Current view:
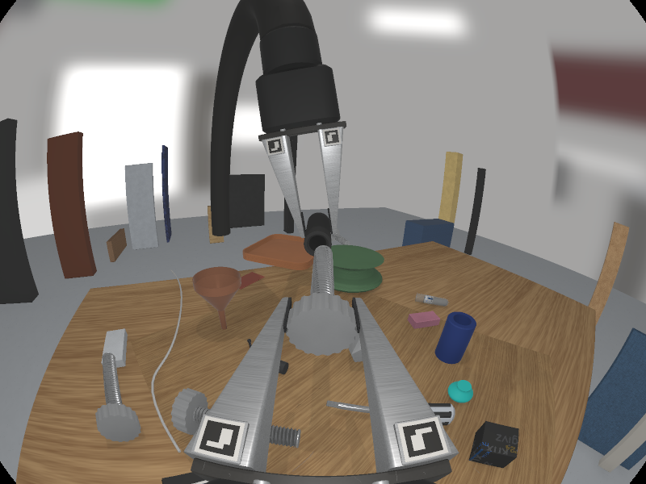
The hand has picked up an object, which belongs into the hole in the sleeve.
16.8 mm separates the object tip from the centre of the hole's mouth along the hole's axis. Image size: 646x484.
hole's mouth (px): (317, 244)
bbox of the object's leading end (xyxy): [315, 245, 331, 260]
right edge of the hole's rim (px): (326, 244)
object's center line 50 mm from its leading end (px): (322, 287)
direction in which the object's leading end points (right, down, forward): [0.01, -0.42, 0.91]
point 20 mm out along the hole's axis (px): (317, 254)
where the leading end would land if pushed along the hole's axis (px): (323, 245)
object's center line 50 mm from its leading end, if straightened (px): (323, 285)

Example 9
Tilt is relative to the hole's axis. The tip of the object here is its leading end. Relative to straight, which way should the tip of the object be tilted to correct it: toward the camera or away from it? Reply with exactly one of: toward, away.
away

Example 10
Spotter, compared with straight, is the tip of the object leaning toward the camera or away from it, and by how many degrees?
Toward the camera, 2°

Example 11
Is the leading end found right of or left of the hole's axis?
right

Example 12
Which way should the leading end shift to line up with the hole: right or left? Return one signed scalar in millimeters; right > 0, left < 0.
-5

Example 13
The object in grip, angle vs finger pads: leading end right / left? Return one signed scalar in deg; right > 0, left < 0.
1
